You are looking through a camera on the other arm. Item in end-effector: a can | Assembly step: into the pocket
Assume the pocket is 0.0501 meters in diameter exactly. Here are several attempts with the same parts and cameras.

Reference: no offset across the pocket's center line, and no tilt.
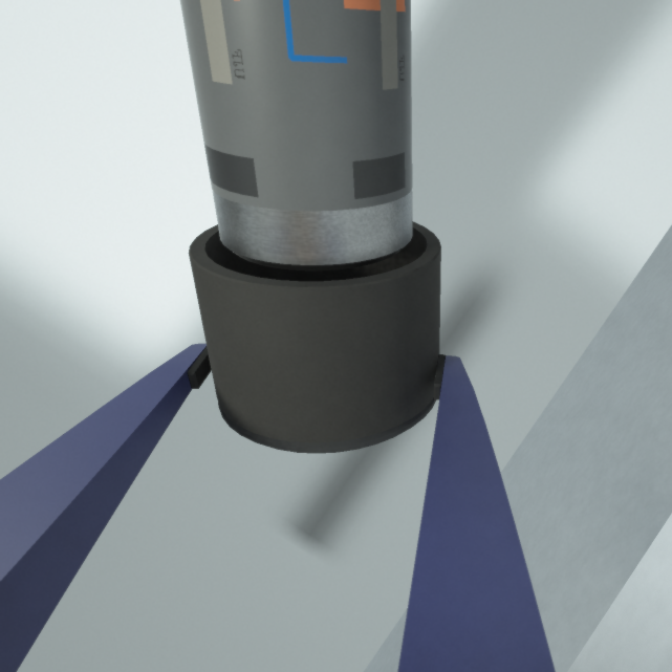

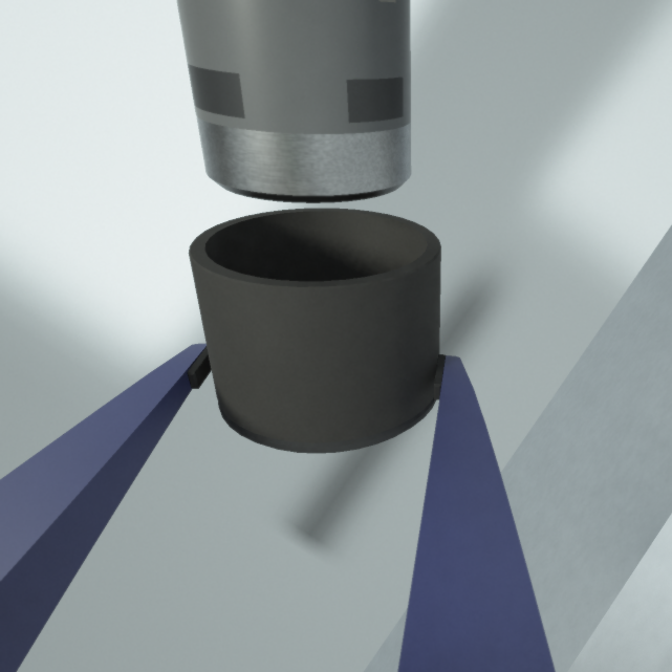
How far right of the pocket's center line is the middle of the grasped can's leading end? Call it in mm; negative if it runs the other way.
-0.4
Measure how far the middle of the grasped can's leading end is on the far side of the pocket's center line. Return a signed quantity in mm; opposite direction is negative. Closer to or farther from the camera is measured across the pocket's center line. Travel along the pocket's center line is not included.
-1.6
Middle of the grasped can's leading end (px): (313, 179)

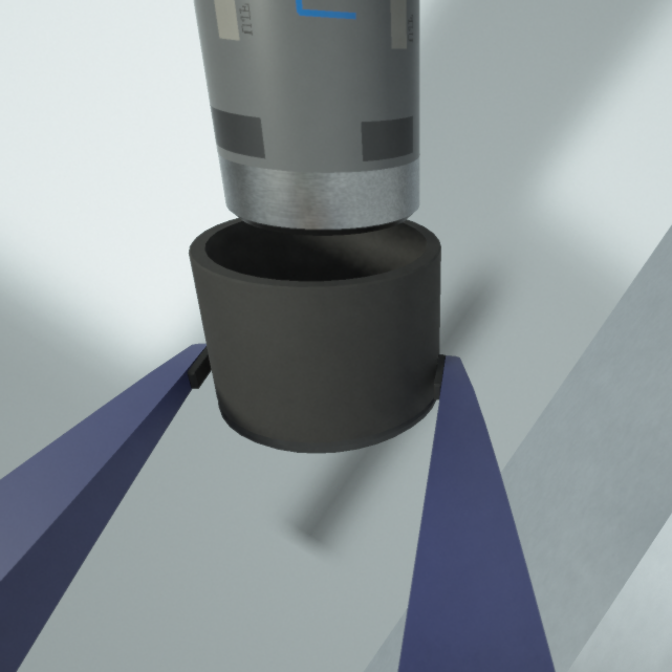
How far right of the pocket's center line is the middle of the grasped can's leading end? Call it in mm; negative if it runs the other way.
+2.0
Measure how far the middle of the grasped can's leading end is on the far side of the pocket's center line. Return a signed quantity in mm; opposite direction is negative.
+1.6
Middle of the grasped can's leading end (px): (326, 209)

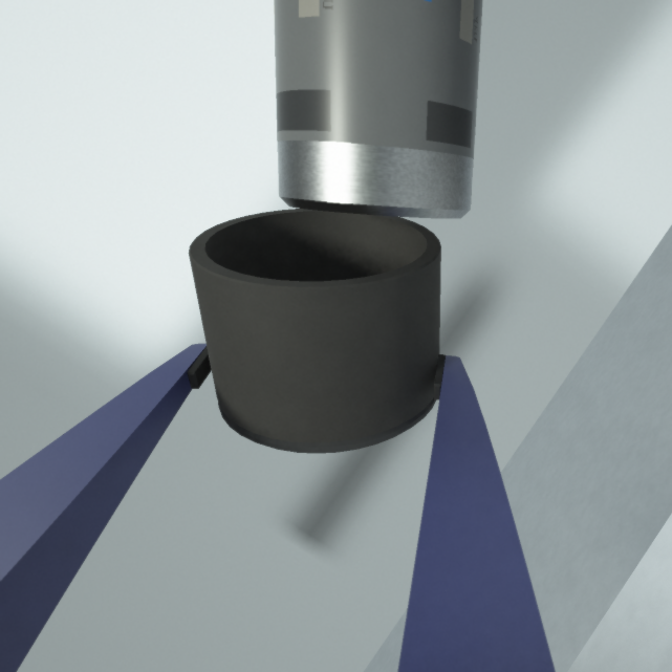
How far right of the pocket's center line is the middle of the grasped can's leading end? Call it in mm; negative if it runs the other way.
+13.4
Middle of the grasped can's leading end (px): (377, 211)

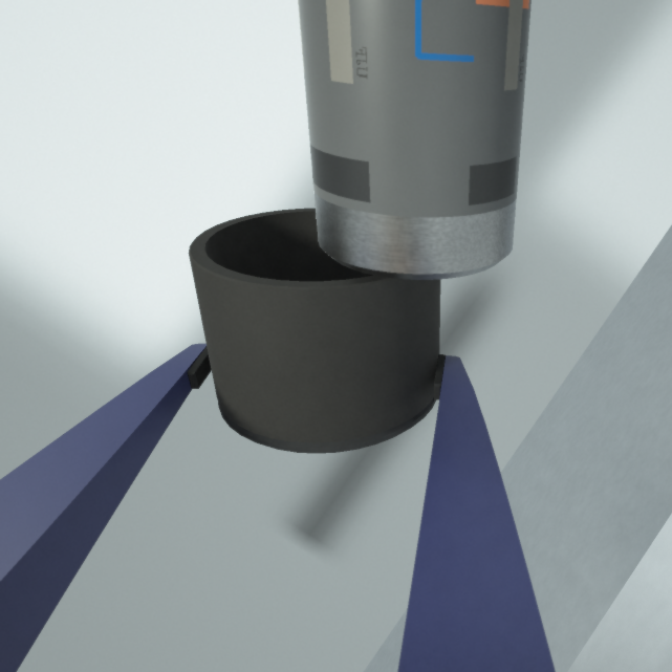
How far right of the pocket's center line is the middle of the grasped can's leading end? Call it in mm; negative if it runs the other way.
+21.9
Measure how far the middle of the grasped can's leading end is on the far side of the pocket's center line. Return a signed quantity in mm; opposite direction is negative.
-11.1
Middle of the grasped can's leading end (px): (417, 248)
